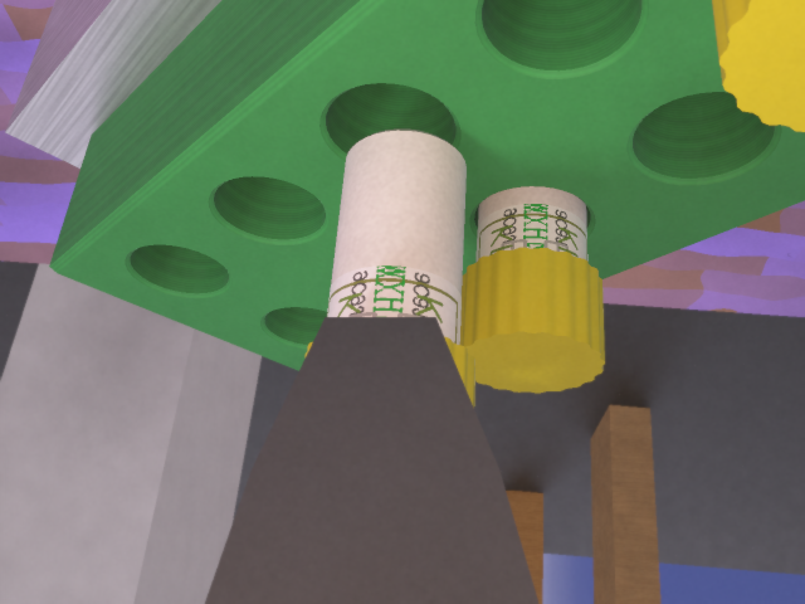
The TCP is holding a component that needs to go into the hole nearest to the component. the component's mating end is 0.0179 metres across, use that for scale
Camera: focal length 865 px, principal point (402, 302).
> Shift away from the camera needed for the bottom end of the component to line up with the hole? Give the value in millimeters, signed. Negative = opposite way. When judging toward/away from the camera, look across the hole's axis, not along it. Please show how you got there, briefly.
Tip at (406, 163), hole at (390, 132)
Gap along the axis ≈ 2.8 mm
Pushed straight in, it lands at (407, 148)
Its miss has a component of 13.4 px further from the camera
Scale that way ≈ 4.29 px/mm
Offset = 13.4 / 4.29 = 3.1 mm
Final answer: -3.1
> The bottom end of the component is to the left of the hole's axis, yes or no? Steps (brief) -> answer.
Tip at (406, 163), hole at (390, 132)
Gap along the axis ≈ 2.8 mm
Pushed straight in, it lands at (407, 148)
Its miss has a component of 19.2 px to the right
Scale that way ≈ 6.76 px/mm
Offset = 19.2 / 6.76 = 2.8 mm
Final answer: No
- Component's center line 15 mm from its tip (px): (399, 250)
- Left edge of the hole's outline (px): (325, 125)
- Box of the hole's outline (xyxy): [325, 87, 455, 172]
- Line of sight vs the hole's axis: 51°
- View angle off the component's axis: 54°
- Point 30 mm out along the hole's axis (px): (369, 313)
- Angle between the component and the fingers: 4°
